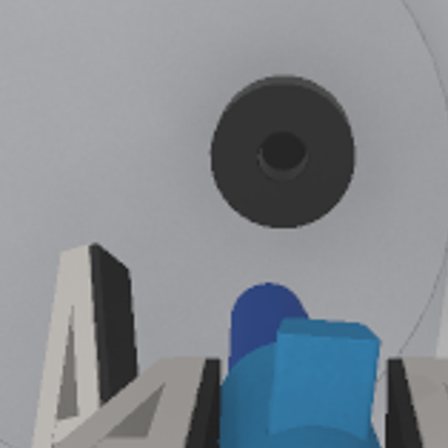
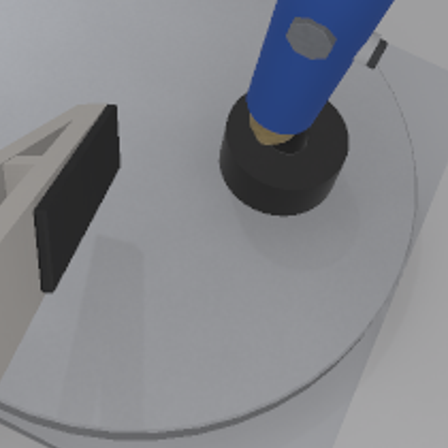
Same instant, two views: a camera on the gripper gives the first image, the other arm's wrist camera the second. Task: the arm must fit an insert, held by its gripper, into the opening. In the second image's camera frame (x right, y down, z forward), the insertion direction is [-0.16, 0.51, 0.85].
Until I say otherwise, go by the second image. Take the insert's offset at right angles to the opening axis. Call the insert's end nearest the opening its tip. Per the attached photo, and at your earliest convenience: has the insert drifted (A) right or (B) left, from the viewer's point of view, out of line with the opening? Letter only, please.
B
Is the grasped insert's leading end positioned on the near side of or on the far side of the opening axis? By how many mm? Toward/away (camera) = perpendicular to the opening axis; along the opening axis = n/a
15.4 mm to the near side
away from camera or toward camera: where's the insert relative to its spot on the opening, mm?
toward camera, 15.4 mm
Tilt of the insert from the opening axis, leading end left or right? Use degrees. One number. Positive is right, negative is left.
-5
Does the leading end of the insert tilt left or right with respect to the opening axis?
left
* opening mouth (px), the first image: (282, 157)
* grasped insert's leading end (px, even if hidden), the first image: (264, 302)
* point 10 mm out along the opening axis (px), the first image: (281, 170)
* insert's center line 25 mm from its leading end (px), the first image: (276, 356)
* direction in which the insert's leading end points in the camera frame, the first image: [-0.05, -0.34, 0.94]
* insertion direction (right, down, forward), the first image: [0.04, -0.36, 0.93]
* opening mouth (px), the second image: (287, 134)
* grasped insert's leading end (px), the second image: (266, 136)
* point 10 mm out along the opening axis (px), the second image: (299, 101)
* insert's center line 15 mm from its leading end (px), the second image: (295, 75)
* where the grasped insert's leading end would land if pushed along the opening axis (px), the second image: (244, 206)
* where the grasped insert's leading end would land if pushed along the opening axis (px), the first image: (267, 263)
